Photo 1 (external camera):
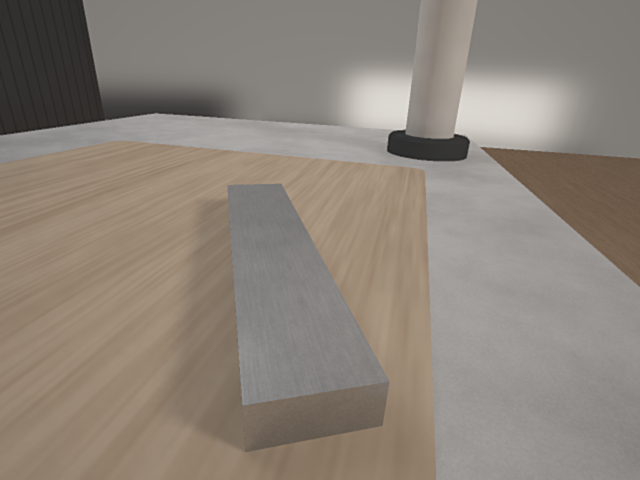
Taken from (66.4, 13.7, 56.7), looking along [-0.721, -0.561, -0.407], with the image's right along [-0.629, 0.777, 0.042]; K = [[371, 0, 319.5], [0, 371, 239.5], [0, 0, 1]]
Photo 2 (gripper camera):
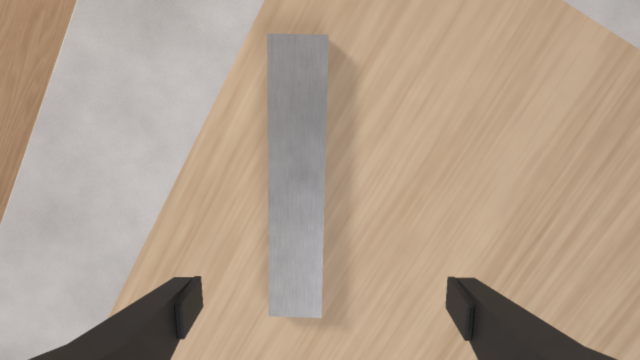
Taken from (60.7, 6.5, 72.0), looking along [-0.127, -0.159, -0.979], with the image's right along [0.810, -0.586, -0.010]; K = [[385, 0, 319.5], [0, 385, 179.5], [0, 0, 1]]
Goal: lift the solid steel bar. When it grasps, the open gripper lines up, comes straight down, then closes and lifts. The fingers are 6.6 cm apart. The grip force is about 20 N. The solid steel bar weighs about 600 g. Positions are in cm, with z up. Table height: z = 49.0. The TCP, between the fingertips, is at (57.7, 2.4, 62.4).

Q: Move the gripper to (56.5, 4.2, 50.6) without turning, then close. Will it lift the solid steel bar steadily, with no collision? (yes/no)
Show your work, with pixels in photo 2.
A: Open fingertips: (229, 178) and (345, 178)
Their height above the table: 1.6 cm
Way in: clear.
Between the pads: nothing. They close 0.2 cm short of it.
Answer: no
